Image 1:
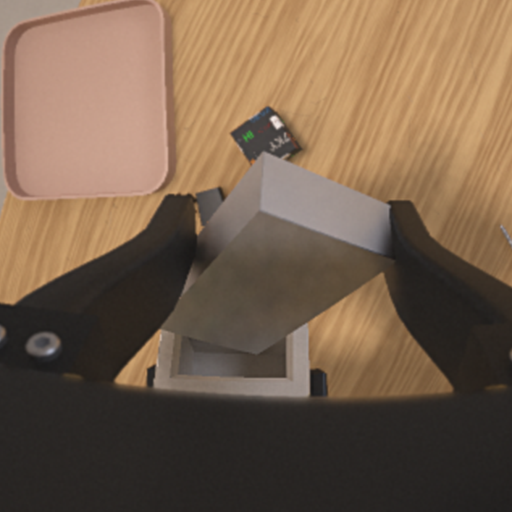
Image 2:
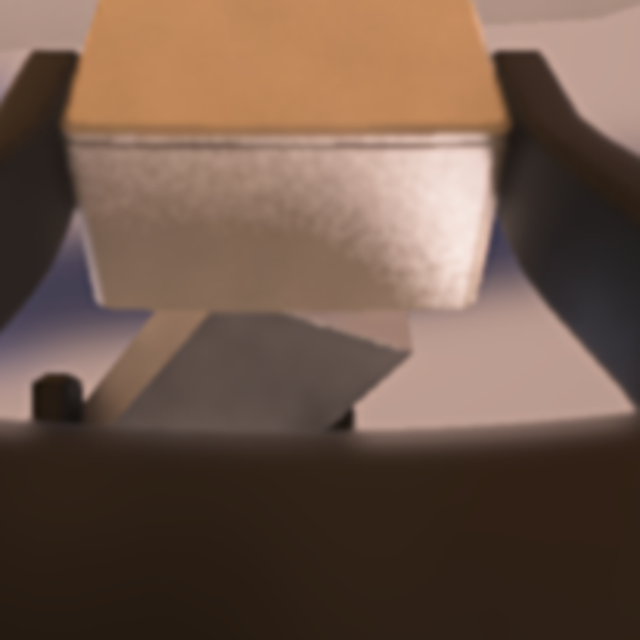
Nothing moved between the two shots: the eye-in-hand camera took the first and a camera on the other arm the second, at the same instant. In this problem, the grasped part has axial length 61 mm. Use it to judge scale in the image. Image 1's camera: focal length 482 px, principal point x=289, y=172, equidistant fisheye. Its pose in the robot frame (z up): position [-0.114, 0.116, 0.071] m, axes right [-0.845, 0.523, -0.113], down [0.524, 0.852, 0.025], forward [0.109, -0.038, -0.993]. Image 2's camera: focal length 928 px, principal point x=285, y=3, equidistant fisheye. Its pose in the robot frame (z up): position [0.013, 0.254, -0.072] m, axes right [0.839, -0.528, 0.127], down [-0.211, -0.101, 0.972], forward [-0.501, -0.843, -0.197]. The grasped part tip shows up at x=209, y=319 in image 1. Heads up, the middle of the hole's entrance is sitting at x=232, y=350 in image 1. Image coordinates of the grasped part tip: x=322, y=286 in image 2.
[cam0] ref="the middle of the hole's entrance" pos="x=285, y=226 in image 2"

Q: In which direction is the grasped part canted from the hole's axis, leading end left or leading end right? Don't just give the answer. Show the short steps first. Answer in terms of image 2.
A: Leading end at x=322, y=286
30 mm back along its center line: x=228, y=384
If it were straight, that would be at x=317, y=398
The difference has a component of 88.8 px left
At about 5.92 px/mm, that's 88.8 / 5.92 = 15.0 mm
Its rear end leans asin(15.0 / 30) = 30° that way, so its leading end points right
Answer: right
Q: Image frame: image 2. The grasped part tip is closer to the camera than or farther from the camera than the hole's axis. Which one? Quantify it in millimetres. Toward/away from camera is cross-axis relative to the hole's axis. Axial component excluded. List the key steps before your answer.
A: Image 2: leading end at x=322, y=286, hole at x=285, y=226
Image 1: leading end at x=209, y=319, hole at x=232, y=350
Let g be the gap along the axis, d the offset away from image 2's camera, and s the offset to the right in image 2
s ≈ 5.3 mm
In image 2 it looks 9.1 mm out along the axis: 0.7 g - 0.72 d + 0.02 s = 9.1
In image 1 it looks 10.1 mm out along the axis: 0.36 g + 0.9 d + 0.23 s = 10.1
Solving: g = 16.3 mm, d = 3.4 mm
Answer: 3.4 mm farther
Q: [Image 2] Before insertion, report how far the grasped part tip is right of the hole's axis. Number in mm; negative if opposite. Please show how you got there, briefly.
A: Leading end at x=322, y=286, hole at x=285, y=226
Gap along the axis ≈ 16.2 mm
Pushed straight in, it lands at x=325, y=209
Its miss has a component of 39.4 px right
Scale that way ≈ 7.43 px/mm
Offset = 39.4 / 7.43 = 5.3 mm
Answer: 5.3
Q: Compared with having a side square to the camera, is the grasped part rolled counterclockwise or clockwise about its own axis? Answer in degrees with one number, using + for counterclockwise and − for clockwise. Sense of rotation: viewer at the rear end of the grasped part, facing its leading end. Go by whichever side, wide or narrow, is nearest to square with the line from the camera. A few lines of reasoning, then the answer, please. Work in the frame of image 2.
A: Across its leading end, its midline runs from x=227, y=253 to x=408, y=316
Square to the camera, that would run from x=245, y=215 to x=400, y=356
So it's rolled about 34° clockwise
Answer: -34
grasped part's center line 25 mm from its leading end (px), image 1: x=248, y=284
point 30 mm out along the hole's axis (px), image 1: x=222, y=309
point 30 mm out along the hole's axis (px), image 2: x=285, y=358
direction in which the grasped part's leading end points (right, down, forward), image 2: [0.50, -0.73, -0.46]
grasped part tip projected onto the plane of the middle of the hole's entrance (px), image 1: x=215, y=340
